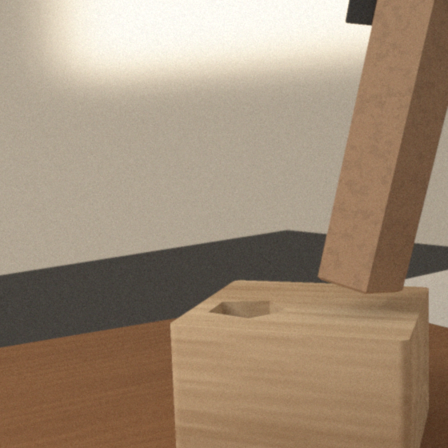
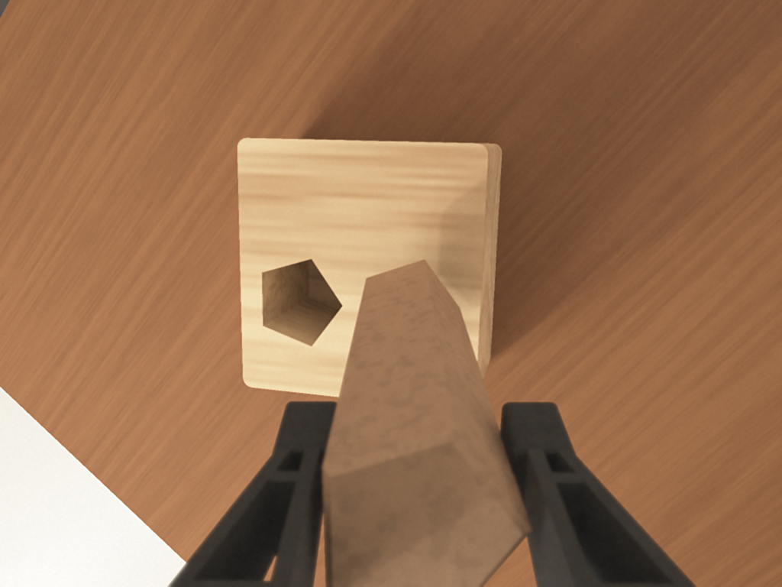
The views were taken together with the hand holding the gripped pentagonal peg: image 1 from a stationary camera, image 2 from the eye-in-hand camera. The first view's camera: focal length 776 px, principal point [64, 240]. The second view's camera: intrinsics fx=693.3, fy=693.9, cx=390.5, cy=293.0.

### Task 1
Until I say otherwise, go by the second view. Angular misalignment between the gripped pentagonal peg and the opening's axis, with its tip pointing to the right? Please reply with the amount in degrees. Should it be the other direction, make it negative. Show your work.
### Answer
Tip at [408, 306]
50 mm back along its center line: [410, 356]
If it were straight, that would be at [366, 350]
The difference has a component of 42.0 px to the right
At about 3.82 px/mm, that's 42.0 / 3.82 = 11.0 mm
Its rear end leans asin(11.0 / 50) = 13° that way, so its tip points to the left
Final answer: -13
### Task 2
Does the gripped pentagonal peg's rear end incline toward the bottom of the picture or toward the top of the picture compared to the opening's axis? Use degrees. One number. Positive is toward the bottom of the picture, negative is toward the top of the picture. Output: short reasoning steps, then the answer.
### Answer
Tip at [408, 306]
50 mm back along its center line: [410, 356]
If it were straight, that would be at [366, 350]
The difference has a component of 4.5 px toward the bottom of the picture
At about 3.76 px/mm, that's 4.5 / 3.76 = 1.2 mm
Its rear end leans asin(1.2 / 50) = 1° that way, so its tip points toward the top of the picture
Final answer: 1
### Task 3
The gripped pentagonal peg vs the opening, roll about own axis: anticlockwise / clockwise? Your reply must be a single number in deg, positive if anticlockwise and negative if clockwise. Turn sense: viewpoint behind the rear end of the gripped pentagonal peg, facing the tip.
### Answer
1
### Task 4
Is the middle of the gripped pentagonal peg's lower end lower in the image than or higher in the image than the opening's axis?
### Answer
Higher
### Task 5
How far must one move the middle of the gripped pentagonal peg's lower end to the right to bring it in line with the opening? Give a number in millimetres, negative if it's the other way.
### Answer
-42.7
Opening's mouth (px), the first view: [247, 308]
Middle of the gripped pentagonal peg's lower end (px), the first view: [356, 282]
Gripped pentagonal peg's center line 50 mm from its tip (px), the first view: [385, 156]
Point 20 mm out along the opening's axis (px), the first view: [245, 261]
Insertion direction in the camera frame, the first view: [0.07, 0.99, 0.14]
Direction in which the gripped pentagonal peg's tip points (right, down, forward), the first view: [-0.12, 0.96, 0.26]
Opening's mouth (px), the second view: [297, 302]
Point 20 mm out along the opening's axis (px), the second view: [275, 315]
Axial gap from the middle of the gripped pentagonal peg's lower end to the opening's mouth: 11.8 mm
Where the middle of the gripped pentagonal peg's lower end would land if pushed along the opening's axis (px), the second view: [415, 298]
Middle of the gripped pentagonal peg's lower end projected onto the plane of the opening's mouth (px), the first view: [357, 311]
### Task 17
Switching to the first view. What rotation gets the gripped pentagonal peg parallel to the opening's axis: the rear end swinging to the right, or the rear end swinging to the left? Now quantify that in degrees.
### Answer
Left, 12°
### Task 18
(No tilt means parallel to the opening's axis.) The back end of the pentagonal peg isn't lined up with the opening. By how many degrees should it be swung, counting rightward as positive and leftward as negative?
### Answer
-12°
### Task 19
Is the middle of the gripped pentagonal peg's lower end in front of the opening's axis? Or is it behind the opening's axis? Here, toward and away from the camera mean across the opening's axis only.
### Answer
In front
